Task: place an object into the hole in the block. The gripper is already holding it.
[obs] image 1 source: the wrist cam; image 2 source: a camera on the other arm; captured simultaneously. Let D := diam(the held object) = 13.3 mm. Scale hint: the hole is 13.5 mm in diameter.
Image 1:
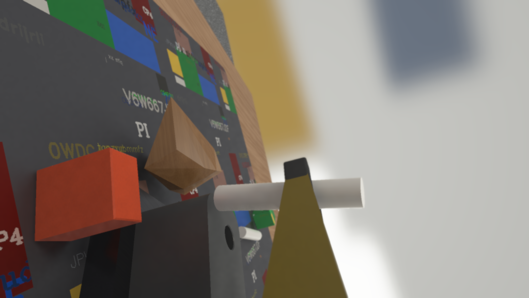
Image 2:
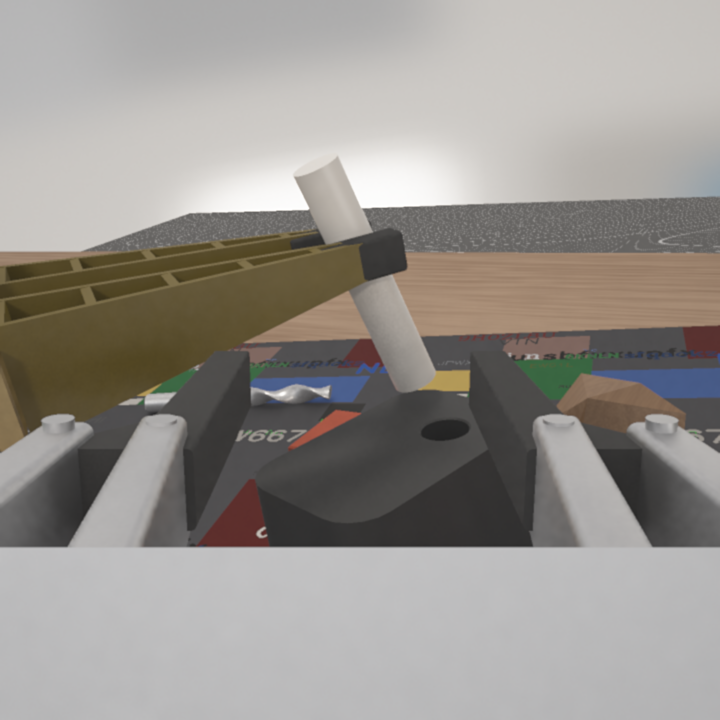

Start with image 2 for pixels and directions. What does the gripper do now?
Swing the object's back end 15 degrees right and 7 degrees away from the camera, pivoting on its leading end. Shift the object 6.7 mm right and 25.8 mm toward the camera. Then slide it straight in.
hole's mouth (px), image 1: [229, 237]
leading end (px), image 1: [220, 198]
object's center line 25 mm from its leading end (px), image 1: [264, 196]
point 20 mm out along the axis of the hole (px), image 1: [263, 229]
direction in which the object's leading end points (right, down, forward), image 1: [-0.92, 0.10, 0.38]
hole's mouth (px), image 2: [444, 428]
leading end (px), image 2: [415, 379]
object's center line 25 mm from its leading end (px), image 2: [383, 310]
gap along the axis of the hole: 5.2 mm
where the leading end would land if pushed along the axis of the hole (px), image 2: [417, 394]
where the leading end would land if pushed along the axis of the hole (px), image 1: [211, 200]
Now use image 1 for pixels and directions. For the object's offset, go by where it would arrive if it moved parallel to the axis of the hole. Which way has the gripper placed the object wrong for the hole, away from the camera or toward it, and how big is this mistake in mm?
Toward the camera, 15.7 mm.
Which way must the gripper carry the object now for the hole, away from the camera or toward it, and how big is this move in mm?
Away from the camera, 15.7 mm.
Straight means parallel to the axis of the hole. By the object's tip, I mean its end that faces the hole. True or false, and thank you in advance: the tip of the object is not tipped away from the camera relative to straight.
False
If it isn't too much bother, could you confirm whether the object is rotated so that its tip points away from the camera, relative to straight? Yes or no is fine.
Yes
